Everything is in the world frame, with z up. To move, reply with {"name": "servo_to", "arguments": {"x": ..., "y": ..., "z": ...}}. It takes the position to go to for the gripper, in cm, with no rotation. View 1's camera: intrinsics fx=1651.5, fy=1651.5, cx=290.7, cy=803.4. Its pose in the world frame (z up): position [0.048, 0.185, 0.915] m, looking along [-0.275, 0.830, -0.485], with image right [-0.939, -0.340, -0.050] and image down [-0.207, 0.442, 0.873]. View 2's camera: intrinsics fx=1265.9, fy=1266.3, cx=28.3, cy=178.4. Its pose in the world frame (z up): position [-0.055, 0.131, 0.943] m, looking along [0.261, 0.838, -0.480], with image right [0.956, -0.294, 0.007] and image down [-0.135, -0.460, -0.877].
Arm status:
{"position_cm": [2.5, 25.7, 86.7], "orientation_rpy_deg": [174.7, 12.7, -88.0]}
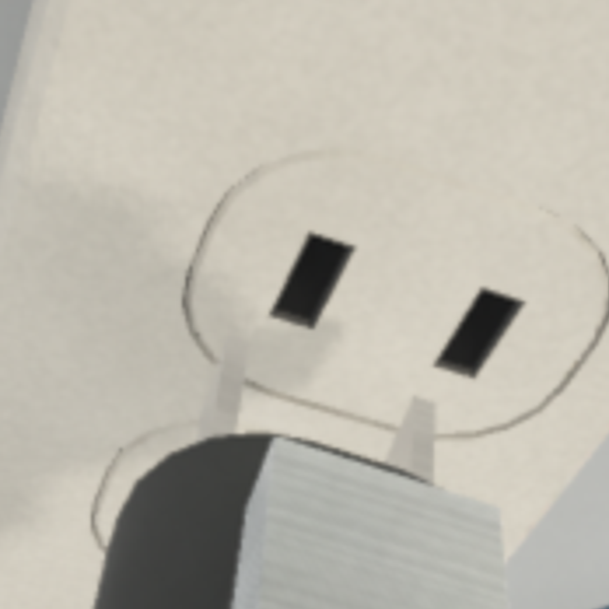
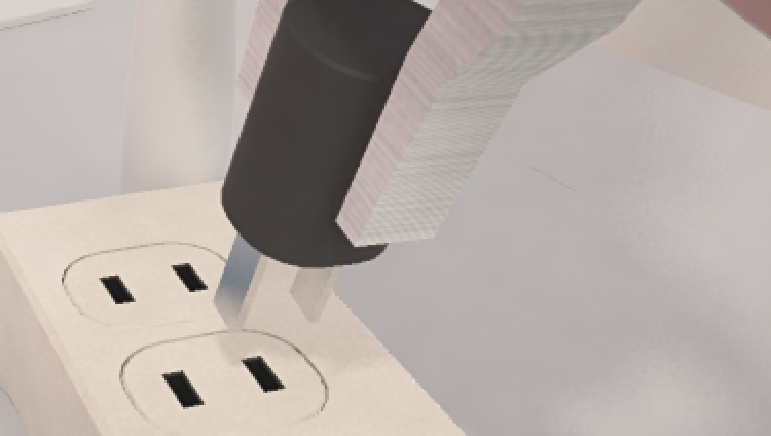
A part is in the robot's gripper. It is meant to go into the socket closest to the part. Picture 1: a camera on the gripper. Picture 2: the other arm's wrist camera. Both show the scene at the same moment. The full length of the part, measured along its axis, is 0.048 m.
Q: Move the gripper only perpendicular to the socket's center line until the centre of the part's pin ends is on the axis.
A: {"name": "servo_to", "arguments": {"x": 2.0, "y": 25.7, "z": 86.7}}
